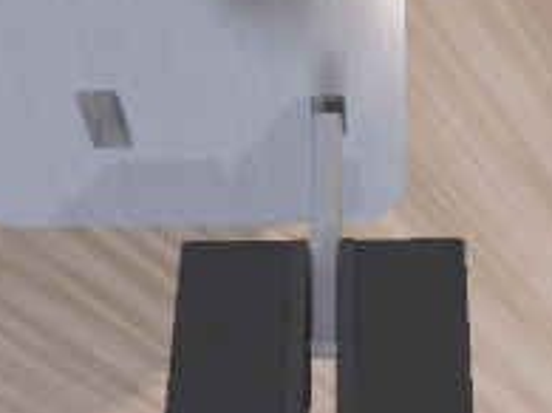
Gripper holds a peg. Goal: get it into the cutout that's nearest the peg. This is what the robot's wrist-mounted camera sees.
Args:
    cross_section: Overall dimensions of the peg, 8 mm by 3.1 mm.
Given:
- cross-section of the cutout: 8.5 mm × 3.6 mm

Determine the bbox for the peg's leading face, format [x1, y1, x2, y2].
[311, 112, 343, 139]
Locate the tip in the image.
(327, 126)
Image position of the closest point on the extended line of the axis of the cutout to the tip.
(328, 141)
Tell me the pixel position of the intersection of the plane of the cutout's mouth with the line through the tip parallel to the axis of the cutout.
(328, 102)
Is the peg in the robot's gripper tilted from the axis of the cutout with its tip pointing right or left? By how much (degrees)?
1 deg left
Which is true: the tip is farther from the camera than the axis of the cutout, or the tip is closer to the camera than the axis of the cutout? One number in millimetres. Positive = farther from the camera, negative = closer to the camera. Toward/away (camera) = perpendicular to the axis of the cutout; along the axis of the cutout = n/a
-3.0
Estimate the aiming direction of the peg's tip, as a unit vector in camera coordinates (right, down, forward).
[0.00, -0.92, 0.38]
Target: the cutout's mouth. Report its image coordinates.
(329, 117)
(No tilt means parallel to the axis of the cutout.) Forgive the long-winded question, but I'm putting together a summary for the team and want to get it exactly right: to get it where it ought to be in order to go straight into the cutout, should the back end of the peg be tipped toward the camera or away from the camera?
Toward
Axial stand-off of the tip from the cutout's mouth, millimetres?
3.4 mm
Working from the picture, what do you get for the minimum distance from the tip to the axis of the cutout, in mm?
3.0
